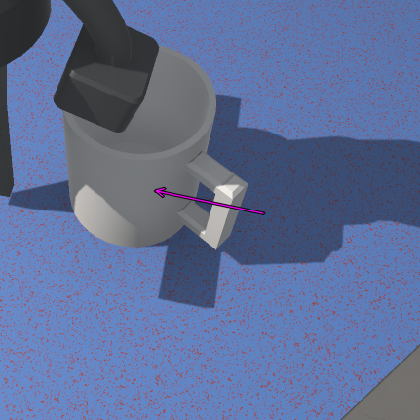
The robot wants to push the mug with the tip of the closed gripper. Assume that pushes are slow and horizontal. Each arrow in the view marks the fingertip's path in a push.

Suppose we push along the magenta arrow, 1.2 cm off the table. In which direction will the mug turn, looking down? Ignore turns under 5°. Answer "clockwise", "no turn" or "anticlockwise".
no turn
